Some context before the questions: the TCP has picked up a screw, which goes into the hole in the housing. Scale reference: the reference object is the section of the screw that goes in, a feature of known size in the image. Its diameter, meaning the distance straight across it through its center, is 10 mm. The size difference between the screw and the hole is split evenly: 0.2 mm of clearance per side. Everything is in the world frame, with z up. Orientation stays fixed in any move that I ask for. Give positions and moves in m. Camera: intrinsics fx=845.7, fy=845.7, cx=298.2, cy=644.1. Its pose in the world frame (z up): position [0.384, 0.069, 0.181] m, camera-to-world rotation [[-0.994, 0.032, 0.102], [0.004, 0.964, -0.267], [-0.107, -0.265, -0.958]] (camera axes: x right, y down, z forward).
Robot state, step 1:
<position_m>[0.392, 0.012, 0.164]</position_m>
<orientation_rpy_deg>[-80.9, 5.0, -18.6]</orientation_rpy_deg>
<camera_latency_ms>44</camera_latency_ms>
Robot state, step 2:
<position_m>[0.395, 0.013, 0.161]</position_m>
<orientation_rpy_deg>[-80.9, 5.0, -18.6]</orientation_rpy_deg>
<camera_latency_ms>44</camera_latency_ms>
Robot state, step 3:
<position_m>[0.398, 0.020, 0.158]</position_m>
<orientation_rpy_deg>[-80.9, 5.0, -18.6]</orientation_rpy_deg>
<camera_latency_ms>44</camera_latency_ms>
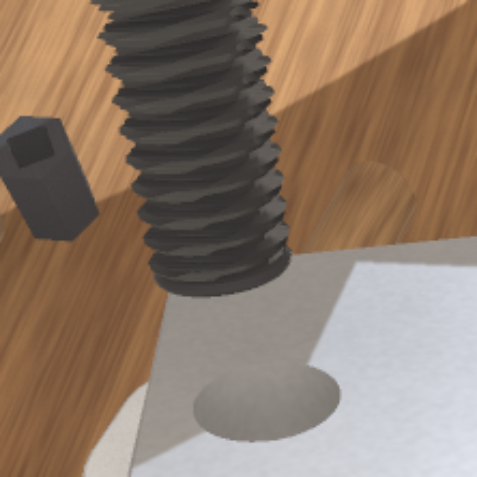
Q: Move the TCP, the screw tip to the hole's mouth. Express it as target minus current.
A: [-0.003, 0.008, -0.003]

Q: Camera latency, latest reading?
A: 44 ms

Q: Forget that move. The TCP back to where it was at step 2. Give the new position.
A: [0.395, 0.013, 0.161]
